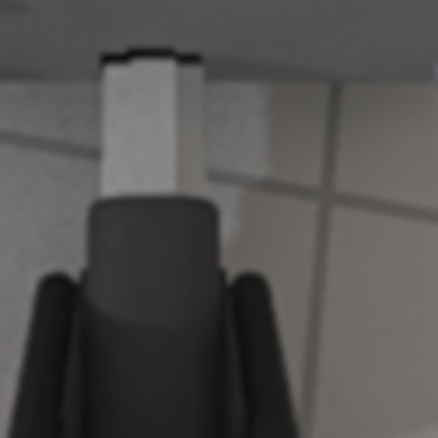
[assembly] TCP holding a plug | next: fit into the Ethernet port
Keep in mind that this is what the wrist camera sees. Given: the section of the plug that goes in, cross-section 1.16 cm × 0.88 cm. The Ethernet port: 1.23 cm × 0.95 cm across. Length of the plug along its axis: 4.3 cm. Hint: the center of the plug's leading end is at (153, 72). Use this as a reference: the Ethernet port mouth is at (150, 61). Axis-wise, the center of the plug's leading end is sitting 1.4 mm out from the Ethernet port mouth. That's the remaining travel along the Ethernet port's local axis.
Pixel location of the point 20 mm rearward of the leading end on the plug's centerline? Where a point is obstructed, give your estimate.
(153, 253)
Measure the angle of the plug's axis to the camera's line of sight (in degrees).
75
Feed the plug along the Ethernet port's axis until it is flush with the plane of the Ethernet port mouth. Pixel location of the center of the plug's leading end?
(153, 61)
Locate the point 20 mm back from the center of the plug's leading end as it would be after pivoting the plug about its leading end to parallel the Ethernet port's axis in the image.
(153, 253)
